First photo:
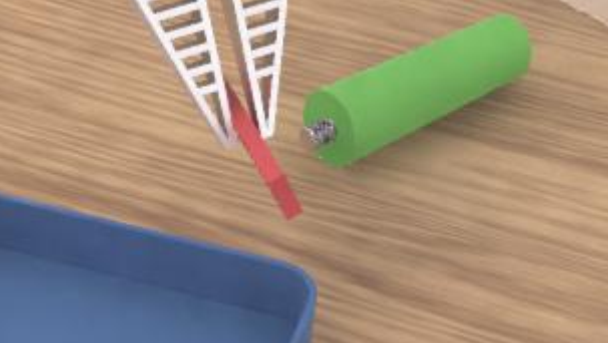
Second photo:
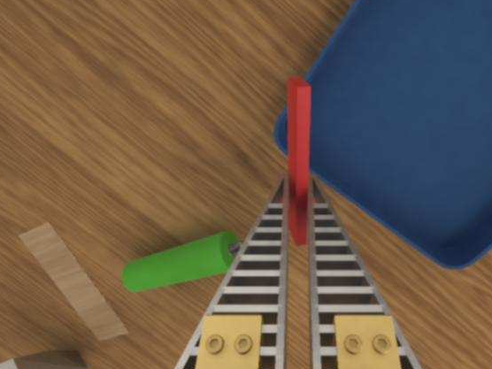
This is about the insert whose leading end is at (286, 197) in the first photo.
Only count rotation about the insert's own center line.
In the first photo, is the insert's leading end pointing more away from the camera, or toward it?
Toward

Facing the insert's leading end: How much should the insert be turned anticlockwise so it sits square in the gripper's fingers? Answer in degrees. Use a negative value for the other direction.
-16
